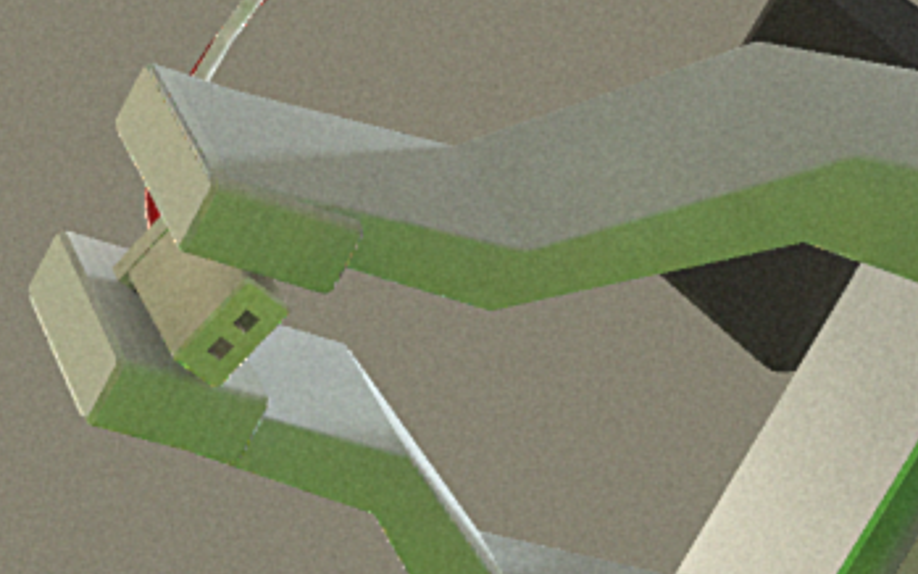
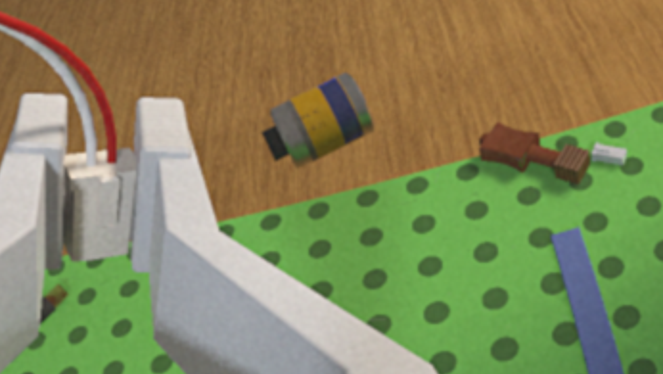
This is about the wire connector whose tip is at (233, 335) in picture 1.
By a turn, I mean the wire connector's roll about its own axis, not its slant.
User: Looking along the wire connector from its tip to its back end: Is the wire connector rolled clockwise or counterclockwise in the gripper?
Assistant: Clockwise
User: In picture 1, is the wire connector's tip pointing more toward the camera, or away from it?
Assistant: Toward
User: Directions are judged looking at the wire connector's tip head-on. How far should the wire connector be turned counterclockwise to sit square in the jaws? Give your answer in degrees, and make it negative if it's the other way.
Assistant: 18.0
